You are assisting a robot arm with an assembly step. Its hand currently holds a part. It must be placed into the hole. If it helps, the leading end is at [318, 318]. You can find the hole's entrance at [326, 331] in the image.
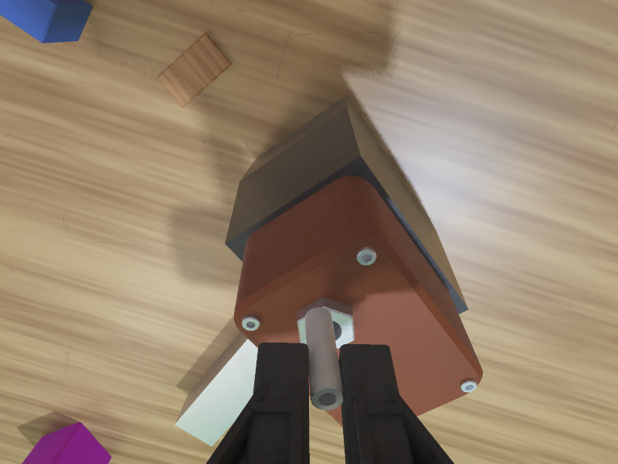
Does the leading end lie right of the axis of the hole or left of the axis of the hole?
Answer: Left
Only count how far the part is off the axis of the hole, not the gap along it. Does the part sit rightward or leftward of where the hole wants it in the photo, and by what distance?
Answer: Leftward, 2 mm
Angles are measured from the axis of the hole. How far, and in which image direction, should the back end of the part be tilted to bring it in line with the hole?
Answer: 2° to the left
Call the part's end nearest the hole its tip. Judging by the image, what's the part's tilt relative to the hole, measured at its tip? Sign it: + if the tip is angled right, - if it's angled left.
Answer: -2°
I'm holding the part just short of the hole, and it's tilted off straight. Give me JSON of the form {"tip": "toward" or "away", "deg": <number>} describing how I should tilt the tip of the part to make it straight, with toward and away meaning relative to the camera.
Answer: {"tip": "toward", "deg": 2}
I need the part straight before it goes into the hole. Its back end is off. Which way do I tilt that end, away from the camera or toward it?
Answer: Away from the camera.
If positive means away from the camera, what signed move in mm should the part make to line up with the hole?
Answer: +7 mm
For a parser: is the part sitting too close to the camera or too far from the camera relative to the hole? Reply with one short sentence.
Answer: It is too close to the camera.
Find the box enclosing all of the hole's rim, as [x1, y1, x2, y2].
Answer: [310, 320, 341, 343]
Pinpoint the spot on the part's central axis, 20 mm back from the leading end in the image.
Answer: [326, 387]
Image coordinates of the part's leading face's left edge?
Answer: [304, 319]
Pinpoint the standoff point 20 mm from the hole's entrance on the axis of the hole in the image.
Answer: [331, 401]
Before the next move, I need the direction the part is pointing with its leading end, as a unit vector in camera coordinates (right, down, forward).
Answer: [-0.06, -0.49, 0.87]
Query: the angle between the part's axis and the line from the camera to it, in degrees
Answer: 40°
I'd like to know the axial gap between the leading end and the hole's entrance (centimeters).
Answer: 0.3 cm
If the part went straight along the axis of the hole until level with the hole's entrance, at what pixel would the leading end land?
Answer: [317, 309]
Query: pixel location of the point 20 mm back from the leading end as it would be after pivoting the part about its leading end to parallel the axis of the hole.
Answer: [322, 389]
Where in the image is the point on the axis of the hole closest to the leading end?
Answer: [327, 340]
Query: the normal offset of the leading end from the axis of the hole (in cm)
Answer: 0.7 cm
